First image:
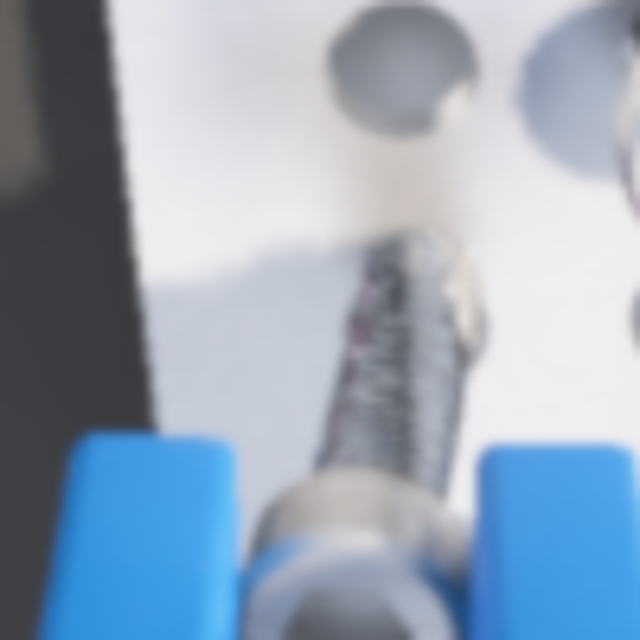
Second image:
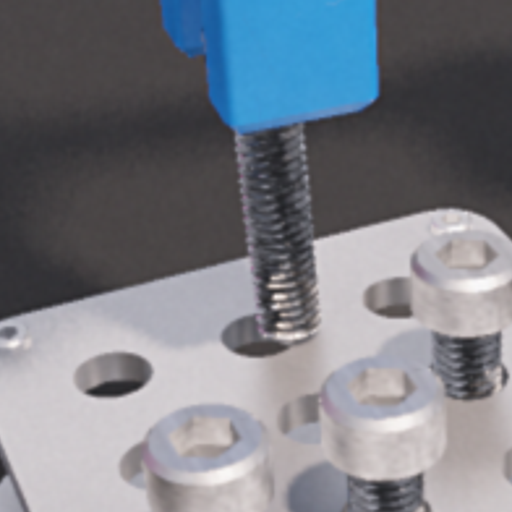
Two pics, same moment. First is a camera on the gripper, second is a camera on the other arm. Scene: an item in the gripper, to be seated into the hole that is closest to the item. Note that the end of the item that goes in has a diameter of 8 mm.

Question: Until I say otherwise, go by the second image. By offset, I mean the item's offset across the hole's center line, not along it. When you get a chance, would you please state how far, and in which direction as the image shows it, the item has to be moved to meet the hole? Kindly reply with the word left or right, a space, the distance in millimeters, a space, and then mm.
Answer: left 3.6 mm

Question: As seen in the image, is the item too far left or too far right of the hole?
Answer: Too far right

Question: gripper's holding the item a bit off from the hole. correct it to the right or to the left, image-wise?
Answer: to the left

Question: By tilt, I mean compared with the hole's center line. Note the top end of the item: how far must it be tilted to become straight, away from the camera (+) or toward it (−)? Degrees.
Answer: -6.3°

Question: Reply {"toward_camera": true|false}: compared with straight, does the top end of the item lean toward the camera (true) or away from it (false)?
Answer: {"toward_camera": false}

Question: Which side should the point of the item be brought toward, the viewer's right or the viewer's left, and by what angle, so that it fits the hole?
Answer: The viewer's left, 1.8°
